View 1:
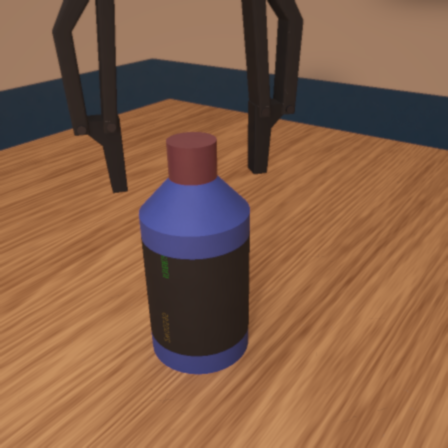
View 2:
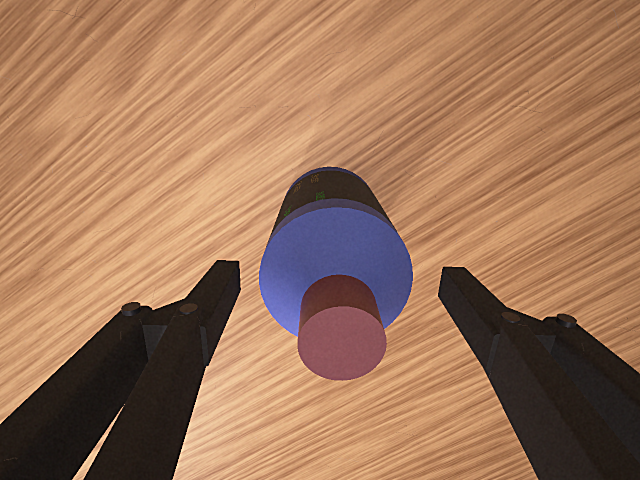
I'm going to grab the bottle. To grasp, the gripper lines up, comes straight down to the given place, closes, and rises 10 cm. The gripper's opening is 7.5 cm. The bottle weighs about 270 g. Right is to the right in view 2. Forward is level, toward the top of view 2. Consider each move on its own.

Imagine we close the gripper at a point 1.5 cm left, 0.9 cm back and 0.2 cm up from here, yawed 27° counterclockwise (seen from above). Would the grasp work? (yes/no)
yes

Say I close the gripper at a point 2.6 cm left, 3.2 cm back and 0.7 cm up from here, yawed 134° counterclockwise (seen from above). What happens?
The fingers miss it, and close on air.

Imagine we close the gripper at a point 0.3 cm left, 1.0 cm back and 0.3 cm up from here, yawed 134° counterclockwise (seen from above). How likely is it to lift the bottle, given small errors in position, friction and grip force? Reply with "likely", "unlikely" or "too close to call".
likely

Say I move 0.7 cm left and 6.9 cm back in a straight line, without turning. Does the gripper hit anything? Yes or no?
No
